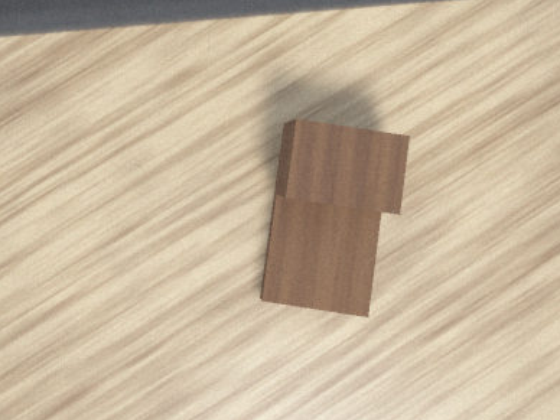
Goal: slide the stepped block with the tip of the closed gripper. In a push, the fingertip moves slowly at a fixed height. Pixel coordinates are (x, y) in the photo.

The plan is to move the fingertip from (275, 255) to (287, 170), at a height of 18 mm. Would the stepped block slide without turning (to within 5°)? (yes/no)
no
